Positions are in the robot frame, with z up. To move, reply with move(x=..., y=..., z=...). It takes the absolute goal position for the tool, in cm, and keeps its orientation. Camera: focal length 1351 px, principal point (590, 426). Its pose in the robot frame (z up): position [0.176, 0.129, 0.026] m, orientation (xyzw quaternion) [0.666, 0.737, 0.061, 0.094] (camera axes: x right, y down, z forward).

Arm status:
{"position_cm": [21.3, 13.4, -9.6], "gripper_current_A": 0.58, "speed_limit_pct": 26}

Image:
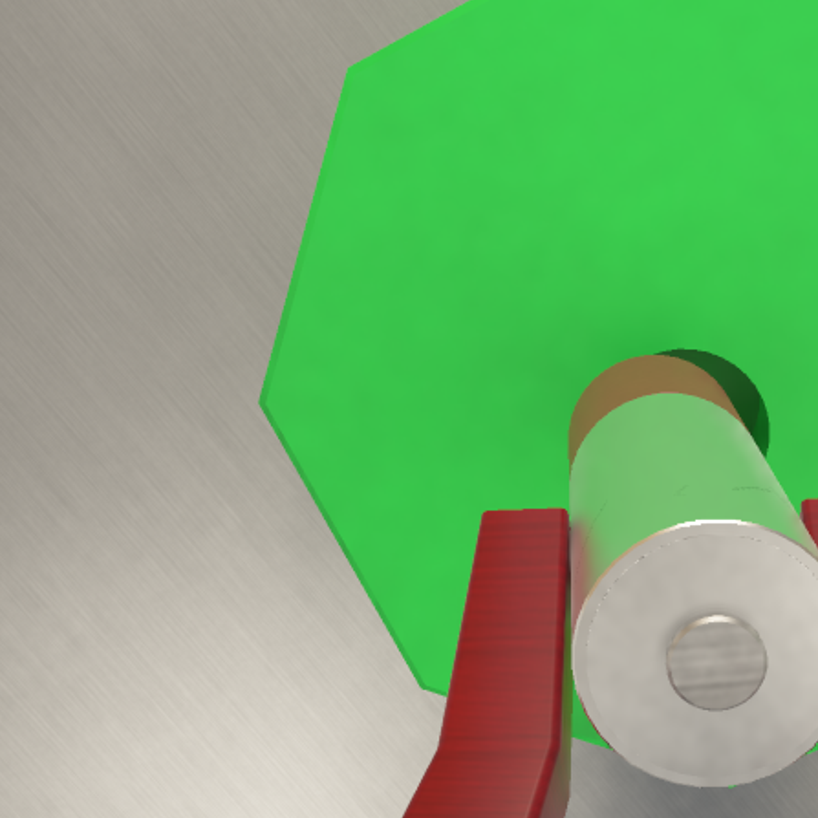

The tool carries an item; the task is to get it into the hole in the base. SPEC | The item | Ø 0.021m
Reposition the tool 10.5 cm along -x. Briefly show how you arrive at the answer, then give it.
Now at [21.3, 13.4, -9.6]
Move by [-10.5, 0.0, 0.0]
x: 21.3 - 10.5 = 10.8
y: 13.4 + 0.0 = 13.4
z: -9.6 + 0.0 = -9.6
So: move(x=10.8, y=13.4, z=-9.6)
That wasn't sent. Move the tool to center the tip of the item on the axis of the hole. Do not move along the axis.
move(x=21.4, y=13.8, z=-9.6)
